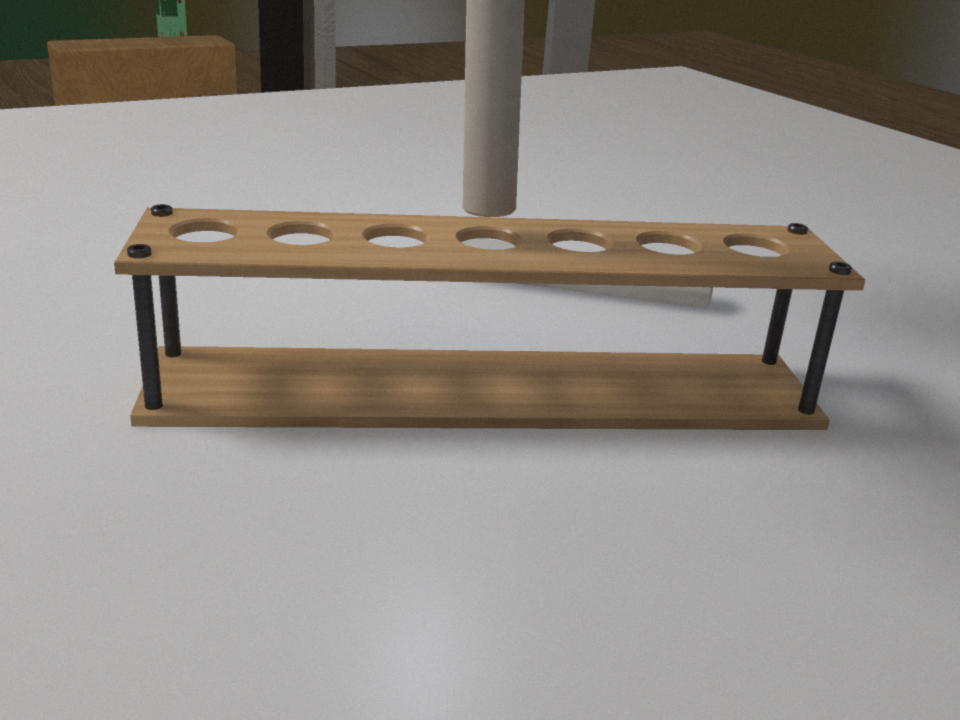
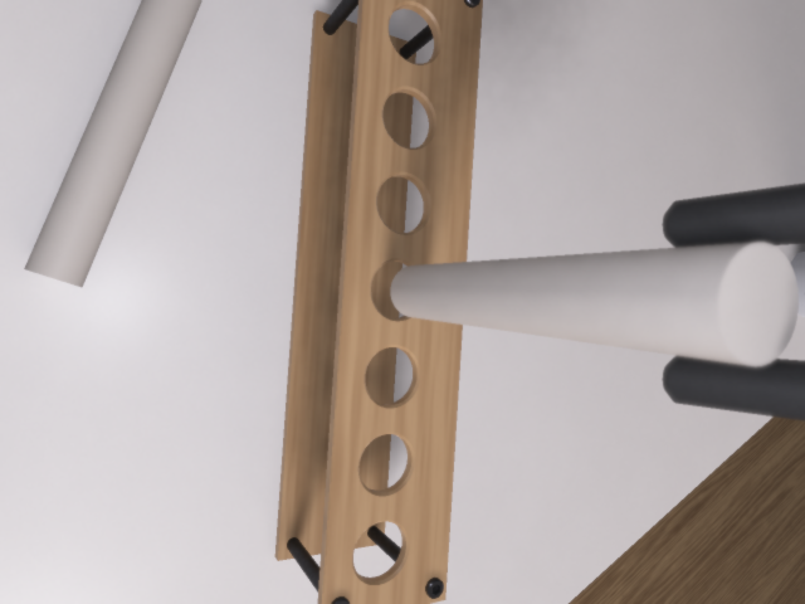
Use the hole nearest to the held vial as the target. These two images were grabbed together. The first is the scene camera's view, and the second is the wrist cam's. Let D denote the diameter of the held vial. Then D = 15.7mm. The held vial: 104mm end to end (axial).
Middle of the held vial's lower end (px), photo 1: (489, 210)
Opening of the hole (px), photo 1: (489, 237)
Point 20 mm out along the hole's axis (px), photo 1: (493, 171)
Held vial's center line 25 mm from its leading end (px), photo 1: (491, 124)
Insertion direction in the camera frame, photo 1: [-0.06, 0.89, 0.45]
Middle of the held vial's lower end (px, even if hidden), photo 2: (413, 291)
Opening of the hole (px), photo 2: (398, 289)
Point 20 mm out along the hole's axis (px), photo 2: (431, 288)
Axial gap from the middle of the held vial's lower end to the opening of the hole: 0.8 cm
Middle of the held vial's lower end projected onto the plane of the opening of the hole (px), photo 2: (400, 291)
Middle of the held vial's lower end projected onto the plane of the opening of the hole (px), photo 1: (487, 238)

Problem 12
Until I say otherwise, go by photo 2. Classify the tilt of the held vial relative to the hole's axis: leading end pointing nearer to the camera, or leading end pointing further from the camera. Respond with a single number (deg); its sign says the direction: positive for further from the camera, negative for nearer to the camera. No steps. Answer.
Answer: +5

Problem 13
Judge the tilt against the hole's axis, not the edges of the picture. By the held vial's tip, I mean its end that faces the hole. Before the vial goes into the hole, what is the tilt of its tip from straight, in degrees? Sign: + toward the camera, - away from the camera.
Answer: -5°

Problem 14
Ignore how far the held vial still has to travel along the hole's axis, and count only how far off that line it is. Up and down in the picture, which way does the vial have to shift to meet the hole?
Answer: Up

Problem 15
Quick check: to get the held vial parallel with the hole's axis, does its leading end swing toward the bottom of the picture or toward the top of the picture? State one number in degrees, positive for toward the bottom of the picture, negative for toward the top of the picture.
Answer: +1
